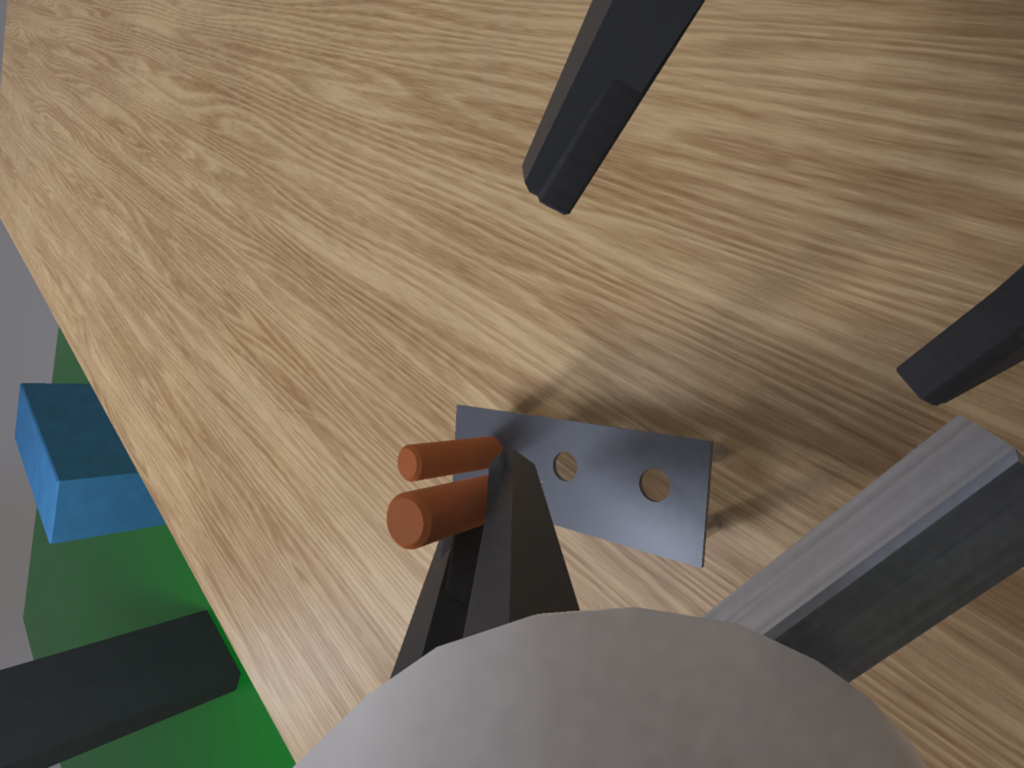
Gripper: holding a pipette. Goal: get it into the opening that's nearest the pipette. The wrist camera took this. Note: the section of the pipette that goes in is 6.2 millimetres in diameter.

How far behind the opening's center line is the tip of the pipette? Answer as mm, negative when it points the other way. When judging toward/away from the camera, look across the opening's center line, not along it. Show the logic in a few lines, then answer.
Tip at [541, 482], opening at [564, 466]
Gap along the axis ≈ 14.2 mm
Pushed straight in, it lands at [570, 476]
Its miss has a component of 3.7 px toward the viewer
Scale that way ≈ 2.84 px/mm
Offset = 3.7 / 2.84 = 1.3 mm
=> -1.3

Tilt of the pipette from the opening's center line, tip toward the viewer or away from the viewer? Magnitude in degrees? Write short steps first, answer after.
Tip at [541, 482]
50 mm back along its center line: [428, 514]
If it were straight, that would be at [389, 516]
The difference has a component of 33.9 px toward the viewer
At about 3.28 px/mm, that's 33.9 / 3.28 = 10.3 mm
Its rear end leans asin(10.3 / 50) = 12° that way, so its tip points away from the viewer
=> 12 deg away
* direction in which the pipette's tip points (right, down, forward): [0.47, 0.04, 0.88]
